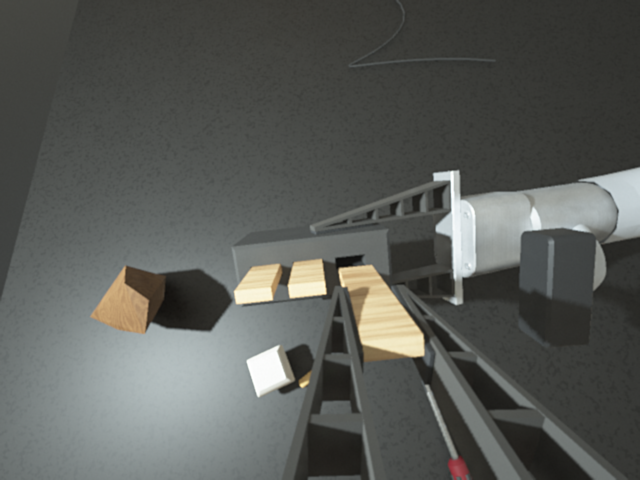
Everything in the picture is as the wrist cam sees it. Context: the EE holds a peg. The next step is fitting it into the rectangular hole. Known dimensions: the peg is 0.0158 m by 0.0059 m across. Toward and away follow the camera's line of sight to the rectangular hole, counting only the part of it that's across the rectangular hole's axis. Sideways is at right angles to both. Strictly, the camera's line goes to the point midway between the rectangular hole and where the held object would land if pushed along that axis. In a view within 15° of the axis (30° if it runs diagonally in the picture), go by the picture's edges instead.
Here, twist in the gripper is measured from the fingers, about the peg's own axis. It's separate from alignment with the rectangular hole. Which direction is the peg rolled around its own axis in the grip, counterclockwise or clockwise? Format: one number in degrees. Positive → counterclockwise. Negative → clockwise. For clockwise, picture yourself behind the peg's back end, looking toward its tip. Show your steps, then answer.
Across its tip, its midline runs from (339, 274) to (372, 270)
Square in the fingers, that would run from (339, 273) to (372, 272)
So it's rolled about 6° counterclockwise
Answer: 6
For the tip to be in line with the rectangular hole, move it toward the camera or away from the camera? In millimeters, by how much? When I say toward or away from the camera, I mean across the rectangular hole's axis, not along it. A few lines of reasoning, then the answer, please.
Tip at (356, 272), rectangular hole at (350, 261)
Gap along the axis ≈ 23.4 mm
Pushed straight in, it lands at (350, 260)
Its miss has a component of 1.0 px toward the camera
Scale that way ≈ 1.72 px/mm
Offset = 1.0 / 1.72 = 0.6 mm
Answer: 0.6 mm away
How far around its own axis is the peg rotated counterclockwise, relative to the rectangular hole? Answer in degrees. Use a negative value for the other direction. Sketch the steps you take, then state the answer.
Across its tip, its midline runs from (339, 274) to (372, 270)
Matched to the rectangular hole, that would run from (339, 274) to (372, 270)
So it's rolled about 0°
Answer: 0
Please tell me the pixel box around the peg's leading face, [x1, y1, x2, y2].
[339, 265, 372, 280]
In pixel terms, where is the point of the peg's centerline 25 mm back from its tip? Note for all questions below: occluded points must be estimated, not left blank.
(364, 290)
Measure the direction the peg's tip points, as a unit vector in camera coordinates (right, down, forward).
[-0.02, -0.18, 0.98]
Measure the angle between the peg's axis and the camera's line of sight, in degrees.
18
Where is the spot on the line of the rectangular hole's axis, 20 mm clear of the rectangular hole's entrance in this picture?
(355, 271)
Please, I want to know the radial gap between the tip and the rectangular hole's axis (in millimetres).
0.6
